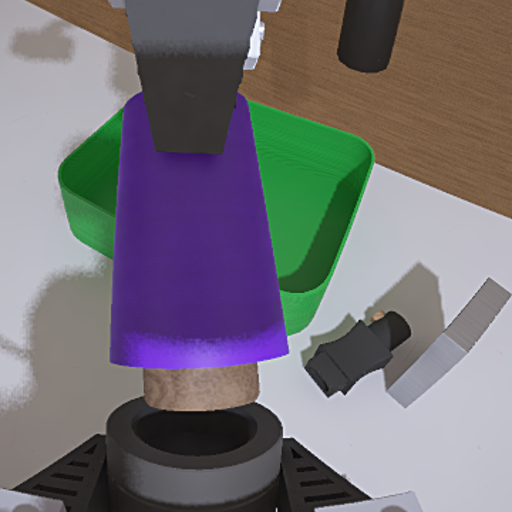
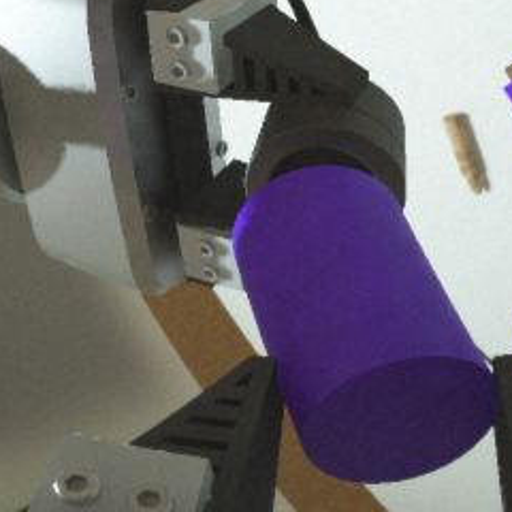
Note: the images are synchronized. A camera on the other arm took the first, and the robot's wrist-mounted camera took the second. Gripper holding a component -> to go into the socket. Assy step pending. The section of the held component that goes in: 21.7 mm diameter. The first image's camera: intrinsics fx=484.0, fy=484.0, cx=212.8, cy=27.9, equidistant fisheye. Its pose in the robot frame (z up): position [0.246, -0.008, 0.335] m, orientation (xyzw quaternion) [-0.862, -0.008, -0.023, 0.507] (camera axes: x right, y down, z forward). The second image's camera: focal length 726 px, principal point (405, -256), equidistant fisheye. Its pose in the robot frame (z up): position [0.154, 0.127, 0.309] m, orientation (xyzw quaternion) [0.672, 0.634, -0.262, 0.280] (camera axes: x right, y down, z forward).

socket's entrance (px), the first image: (194, 424)
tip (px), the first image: (202, 401)
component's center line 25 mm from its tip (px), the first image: (194, 279)
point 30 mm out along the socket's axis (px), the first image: (197, 289)
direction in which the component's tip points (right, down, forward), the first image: [0.06, 0.83, -0.56]
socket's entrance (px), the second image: (324, 193)
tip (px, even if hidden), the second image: (311, 216)
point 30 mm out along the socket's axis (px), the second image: (310, 284)
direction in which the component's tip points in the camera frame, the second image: [-0.31, 0.09, 0.95]
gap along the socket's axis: 7 mm
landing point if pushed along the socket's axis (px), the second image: (314, 198)
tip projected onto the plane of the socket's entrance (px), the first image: (201, 430)

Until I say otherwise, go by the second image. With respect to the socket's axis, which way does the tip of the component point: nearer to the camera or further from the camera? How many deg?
8.6 deg further

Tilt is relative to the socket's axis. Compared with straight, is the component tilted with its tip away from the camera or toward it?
It's tilted with its tip away from the camera.

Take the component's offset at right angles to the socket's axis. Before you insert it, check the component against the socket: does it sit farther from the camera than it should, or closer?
Farther

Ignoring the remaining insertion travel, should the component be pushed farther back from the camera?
No.

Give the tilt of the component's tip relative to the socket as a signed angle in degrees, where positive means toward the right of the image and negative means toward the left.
-16.0°

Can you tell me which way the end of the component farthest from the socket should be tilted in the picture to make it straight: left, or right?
Left

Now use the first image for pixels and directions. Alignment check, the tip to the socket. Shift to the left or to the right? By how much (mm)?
1 mm left

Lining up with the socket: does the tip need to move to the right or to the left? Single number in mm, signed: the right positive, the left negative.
-1

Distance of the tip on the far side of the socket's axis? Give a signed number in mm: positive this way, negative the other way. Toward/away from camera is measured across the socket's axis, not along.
-2

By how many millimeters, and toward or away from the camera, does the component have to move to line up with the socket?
2 mm away from the camera.

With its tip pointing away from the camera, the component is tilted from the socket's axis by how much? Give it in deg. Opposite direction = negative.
-17.5
